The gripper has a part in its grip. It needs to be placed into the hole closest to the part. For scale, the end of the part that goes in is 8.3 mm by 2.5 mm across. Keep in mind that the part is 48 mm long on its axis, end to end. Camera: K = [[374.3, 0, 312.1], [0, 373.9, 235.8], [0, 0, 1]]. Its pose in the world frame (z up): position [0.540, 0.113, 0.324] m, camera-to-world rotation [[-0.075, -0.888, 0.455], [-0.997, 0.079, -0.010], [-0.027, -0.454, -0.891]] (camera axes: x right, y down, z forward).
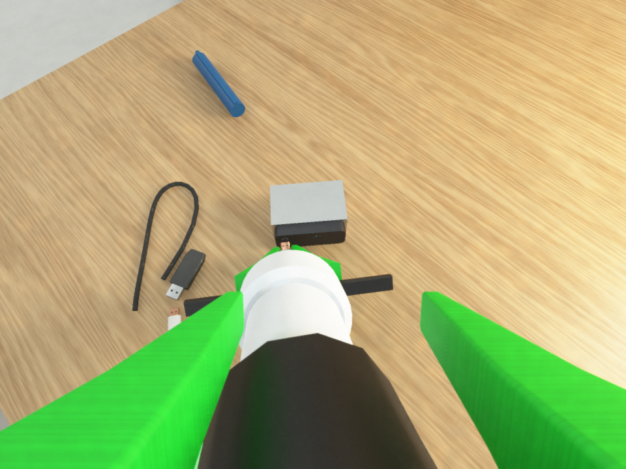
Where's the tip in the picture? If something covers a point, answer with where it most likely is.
(284, 242)

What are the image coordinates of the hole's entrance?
(285, 239)

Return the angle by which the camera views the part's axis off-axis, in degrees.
84°

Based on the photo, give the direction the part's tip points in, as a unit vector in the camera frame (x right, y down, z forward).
[-0.12, -0.99, 0.12]

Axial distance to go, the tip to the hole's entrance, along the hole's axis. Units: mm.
2.8 mm

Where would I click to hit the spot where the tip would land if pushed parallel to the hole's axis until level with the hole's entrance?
(284, 239)

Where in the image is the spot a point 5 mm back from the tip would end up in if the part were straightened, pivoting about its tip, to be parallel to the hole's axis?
(285, 247)

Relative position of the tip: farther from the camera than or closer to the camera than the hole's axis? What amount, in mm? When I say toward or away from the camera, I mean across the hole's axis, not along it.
farther, 0.1 mm

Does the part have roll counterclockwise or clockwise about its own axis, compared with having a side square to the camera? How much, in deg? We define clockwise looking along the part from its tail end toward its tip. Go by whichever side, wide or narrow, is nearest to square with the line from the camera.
Can't tell exactly from this view: somewhere between 25° clockwise and 26° counterclockwise. A closer look or another angle would help.

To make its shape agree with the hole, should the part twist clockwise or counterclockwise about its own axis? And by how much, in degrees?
Hard to tell from this view: somewhere between 13° clockwise and 38° counterclockwise. I'd look again from closer, or from another side.

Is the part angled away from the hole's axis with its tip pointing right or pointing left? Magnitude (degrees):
Hard to tell from this view: somewhere between 28° left and 1° right. I'd look again from closer, or from another side.

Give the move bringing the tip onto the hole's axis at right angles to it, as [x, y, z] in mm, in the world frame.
[0.0, -0.9, 0.1]

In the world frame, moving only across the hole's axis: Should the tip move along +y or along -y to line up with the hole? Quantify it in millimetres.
-y, 0.9 mm

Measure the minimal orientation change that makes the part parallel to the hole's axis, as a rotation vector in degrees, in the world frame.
[0, 20, -3]

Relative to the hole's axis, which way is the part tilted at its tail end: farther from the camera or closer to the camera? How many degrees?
Unclear from this view: somewhere between 5° farther and 34° farther. I'd look again from closer, or from another side.

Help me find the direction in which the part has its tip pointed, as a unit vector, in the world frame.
[0.94, 0.05, 0.34]
